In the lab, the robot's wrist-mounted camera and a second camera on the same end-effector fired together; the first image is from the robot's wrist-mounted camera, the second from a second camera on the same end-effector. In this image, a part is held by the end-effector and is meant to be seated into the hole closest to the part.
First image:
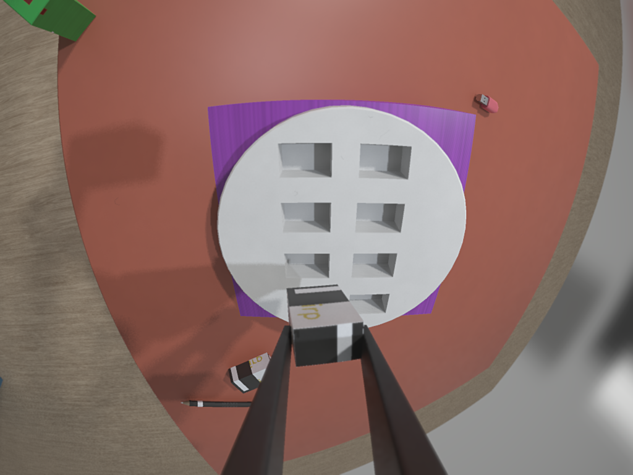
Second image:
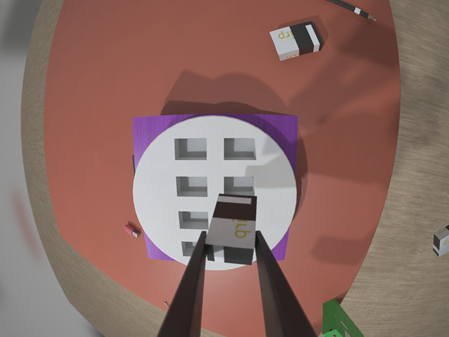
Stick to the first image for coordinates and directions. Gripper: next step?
Tilt the part's rear end 8 deg left and 20 deg farther from the camera, pivoting on its tip. Shift the part 4.2 mm left and 2.5 mm farther from the camera. Then slide it straight in.
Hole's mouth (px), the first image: (307,266)
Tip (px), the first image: (312,301)
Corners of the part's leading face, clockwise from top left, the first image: (286,288), (337,284), (337,314), (288,318)
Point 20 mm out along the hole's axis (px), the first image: (306,284)
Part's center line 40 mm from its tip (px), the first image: (325,335)
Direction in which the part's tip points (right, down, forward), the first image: [-0.16, -0.16, 0.97]
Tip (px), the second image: (237,204)
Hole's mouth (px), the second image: (239,186)
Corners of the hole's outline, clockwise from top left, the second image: (223,176), (255,176), (254,196), (223,197)
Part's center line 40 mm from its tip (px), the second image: (231,244)
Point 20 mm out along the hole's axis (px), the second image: (241,193)
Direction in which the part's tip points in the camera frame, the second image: [0.16, -0.51, 0.84]
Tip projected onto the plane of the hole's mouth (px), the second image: (235,189)
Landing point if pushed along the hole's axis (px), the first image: (313,263)
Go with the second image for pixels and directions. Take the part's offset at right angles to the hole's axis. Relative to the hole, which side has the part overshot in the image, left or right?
Left
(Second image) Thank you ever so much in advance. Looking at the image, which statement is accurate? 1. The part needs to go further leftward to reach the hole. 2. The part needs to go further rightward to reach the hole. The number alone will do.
2
